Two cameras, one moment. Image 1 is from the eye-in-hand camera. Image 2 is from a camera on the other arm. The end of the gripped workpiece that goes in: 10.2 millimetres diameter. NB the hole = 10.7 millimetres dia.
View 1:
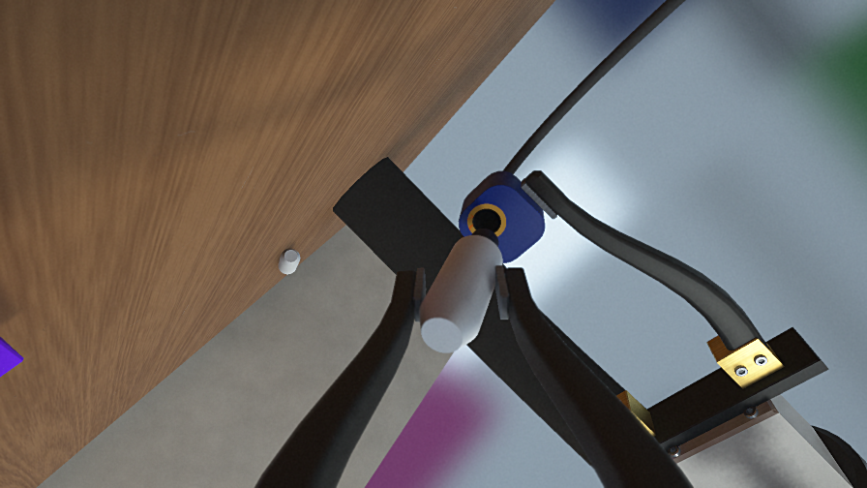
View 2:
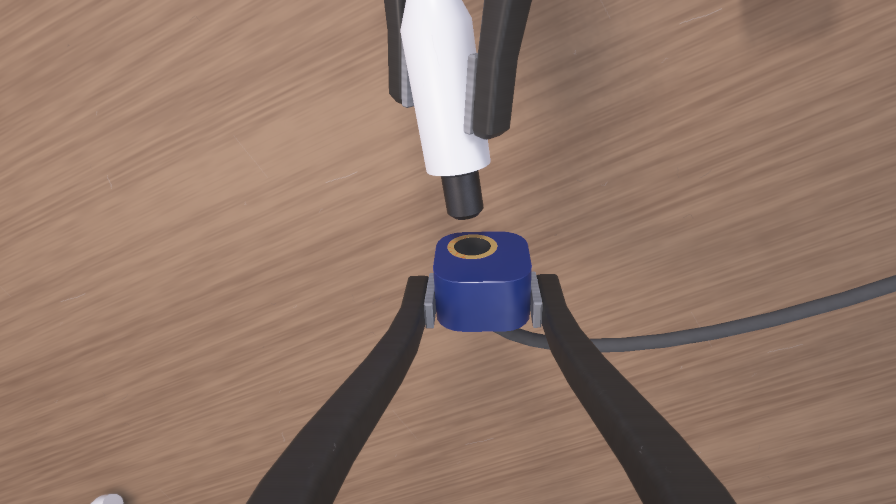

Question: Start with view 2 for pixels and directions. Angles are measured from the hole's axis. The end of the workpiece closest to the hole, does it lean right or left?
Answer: It leans right.

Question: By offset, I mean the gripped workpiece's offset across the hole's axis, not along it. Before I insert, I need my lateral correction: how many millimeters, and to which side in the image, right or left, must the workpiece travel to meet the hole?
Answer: 1 mm, right

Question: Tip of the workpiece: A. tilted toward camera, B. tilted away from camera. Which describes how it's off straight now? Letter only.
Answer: A

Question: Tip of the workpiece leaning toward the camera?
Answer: Yes

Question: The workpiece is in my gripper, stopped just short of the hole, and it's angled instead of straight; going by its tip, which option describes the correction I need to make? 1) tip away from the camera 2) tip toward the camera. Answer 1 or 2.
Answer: 1

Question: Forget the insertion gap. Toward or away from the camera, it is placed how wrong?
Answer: Too much toward the camera
